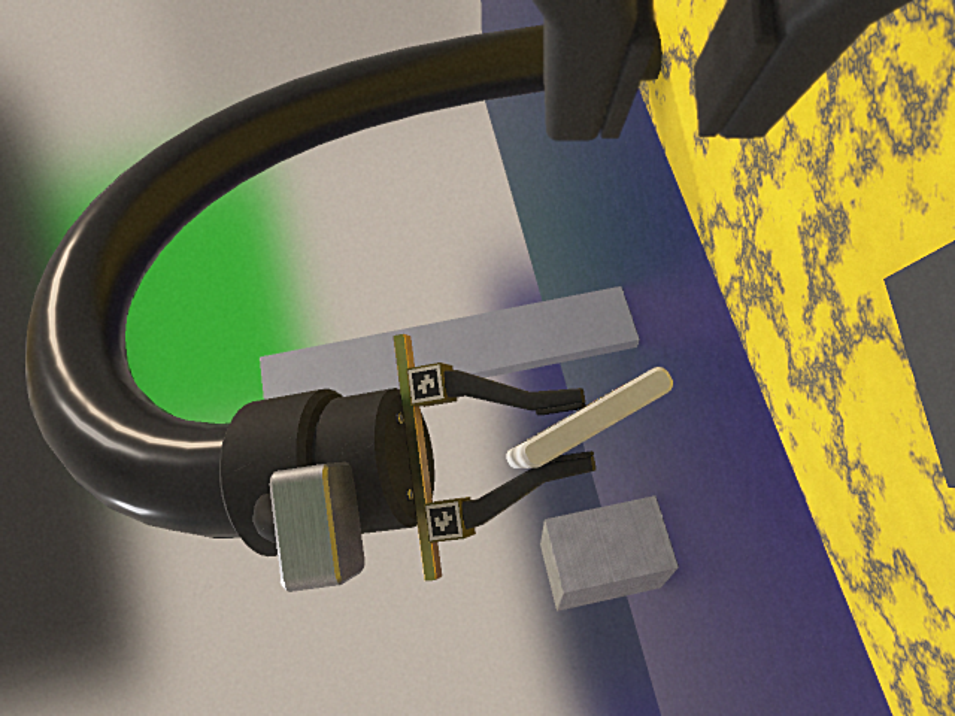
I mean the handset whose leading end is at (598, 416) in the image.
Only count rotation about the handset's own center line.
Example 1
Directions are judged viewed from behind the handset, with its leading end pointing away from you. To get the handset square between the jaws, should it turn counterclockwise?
yes
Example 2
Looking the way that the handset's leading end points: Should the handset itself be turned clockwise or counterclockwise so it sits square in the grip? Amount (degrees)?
counterclockwise, 22°
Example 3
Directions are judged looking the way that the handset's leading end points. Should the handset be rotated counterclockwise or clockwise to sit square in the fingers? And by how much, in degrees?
counterclockwise, 22°
